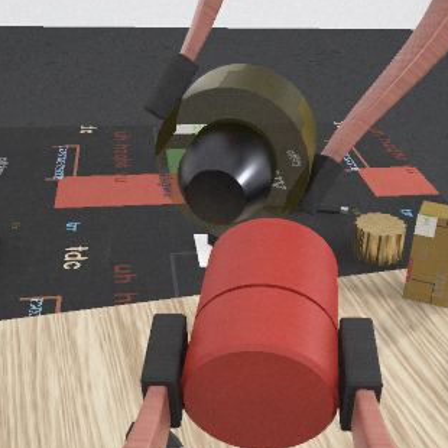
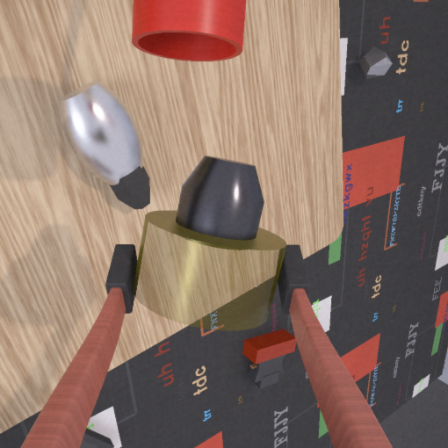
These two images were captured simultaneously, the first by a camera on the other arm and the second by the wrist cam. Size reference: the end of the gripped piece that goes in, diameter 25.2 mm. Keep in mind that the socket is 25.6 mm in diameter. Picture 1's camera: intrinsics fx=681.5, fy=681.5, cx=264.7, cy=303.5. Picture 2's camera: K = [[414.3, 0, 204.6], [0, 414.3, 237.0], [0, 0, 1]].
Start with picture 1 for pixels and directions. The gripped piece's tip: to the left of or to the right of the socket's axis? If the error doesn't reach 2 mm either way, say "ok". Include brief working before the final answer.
Tip at (215, 197), socket at (272, 272)
Gap along the axis ≈ 28.1 mm
Pushed straight in, it lands at (199, 265)
Its miss has a component of 73.3 px to the left
Scale that way ≈ 4.52 px/mm
Offset = 73.3 / 4.52 = 16.2 mm
Answer: left

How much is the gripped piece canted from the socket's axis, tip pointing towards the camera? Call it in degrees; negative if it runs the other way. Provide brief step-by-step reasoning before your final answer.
Tip at (215, 197)
30 mm back along its center line: (237, 153)
If it were straight, that would be at (229, 141)
The difference has a component of 9.6 px further from the camera
At about 3.12 px/mm, that's 9.6 / 3.12 = 3.1 mm
Its back end leans asin(3.1 / 30) = 6° that way, so its tip points nearer to the camera
Answer: 6

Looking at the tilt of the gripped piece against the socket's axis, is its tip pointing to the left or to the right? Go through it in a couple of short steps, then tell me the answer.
Tip at (215, 197)
30 mm back along its center line: (237, 153)
If it were straight, that would be at (229, 141)
The difference has a component of 9.8 px to the right
At about 3.49 px/mm, that's 9.8 / 3.49 = 2.8 mm
Its back end leans asin(2.8 / 30) = 5° that way, so its tip points to the left
Answer: left
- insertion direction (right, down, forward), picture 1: [-0.07, 0.65, -0.75]
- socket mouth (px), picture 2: (187, 47)
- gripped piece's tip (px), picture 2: (229, 160)
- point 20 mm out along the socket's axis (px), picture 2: (183, 126)
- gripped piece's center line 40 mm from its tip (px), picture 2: (203, 286)
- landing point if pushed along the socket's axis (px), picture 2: (237, 59)
